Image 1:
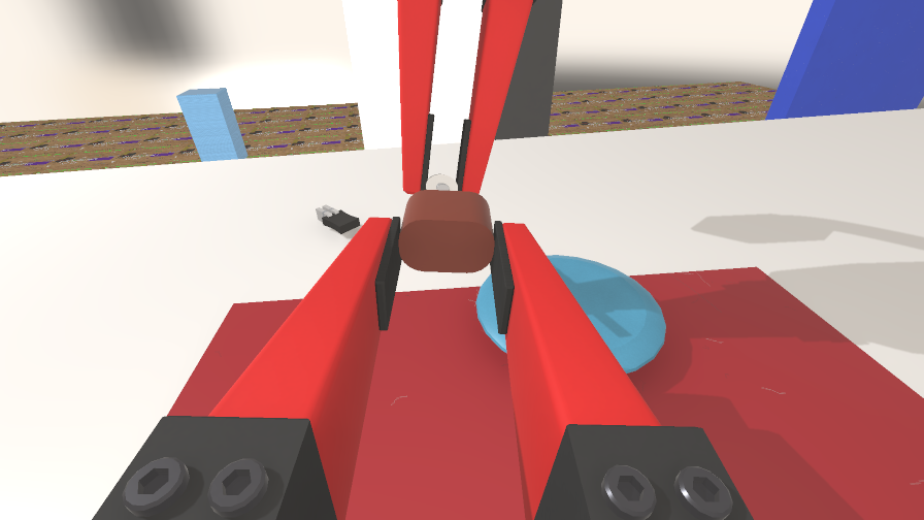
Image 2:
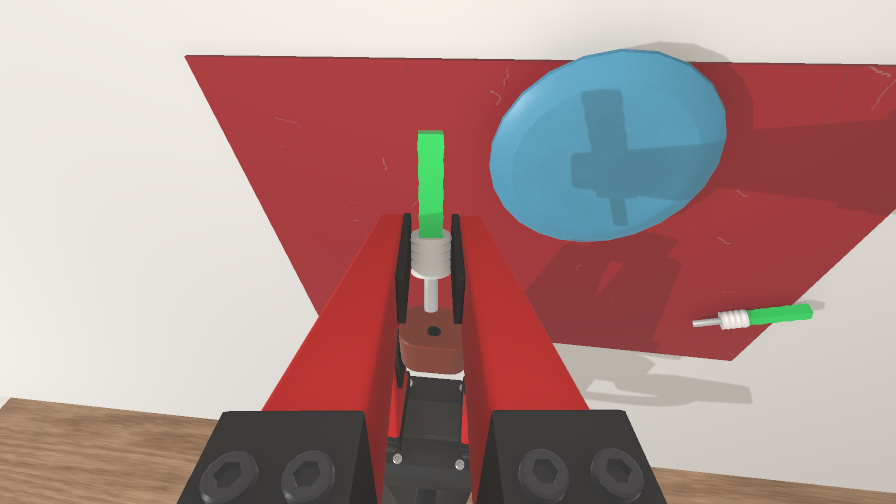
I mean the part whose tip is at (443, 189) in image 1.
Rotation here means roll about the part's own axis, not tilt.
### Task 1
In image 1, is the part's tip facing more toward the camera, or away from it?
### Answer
Toward
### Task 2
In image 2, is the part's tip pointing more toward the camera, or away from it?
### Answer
Away
